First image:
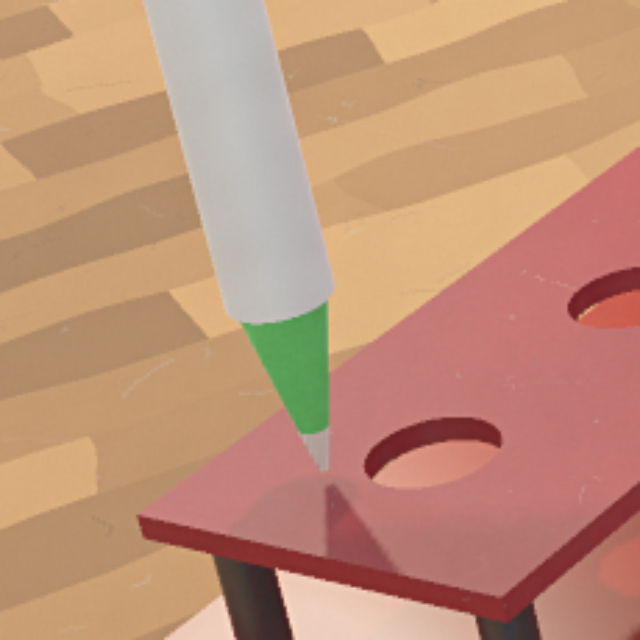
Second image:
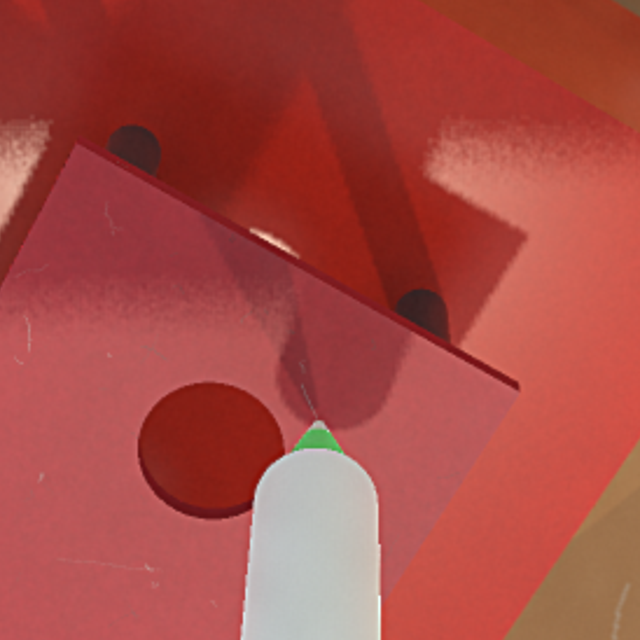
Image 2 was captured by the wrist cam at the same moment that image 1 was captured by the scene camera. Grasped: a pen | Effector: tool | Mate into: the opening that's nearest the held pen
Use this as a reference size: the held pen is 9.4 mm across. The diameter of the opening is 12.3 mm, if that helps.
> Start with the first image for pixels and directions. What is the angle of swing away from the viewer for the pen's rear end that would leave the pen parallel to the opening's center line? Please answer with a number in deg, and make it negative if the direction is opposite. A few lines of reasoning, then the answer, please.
Leading end at (324, 468)
30 mm back along its center line: (244, 157)
If it were straight, that would be at (244, 157)
The difference has a component of 0.0 px toward the viewer
At about 4.65 px/mm, that's 0.0 / 4.65 = 0.0 mm
Its rear end leans asin(0.0 / 30) = 0° that way
Answer: 0
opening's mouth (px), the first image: (433, 452)
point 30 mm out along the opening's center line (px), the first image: (357, 141)
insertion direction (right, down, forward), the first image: [0.16, 0.88, 0.45]
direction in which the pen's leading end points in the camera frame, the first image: [0.16, 0.88, 0.45]
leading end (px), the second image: (318, 425)
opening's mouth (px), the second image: (211, 451)
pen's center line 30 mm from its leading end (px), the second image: (313, 578)
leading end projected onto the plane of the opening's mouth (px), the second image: (318, 421)
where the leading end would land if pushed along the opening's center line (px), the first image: (327, 479)
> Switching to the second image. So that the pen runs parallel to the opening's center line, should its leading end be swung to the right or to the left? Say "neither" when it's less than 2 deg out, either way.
neither
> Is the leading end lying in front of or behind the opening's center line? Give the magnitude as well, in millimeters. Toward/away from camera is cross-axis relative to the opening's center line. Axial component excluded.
in front, 3.6 mm
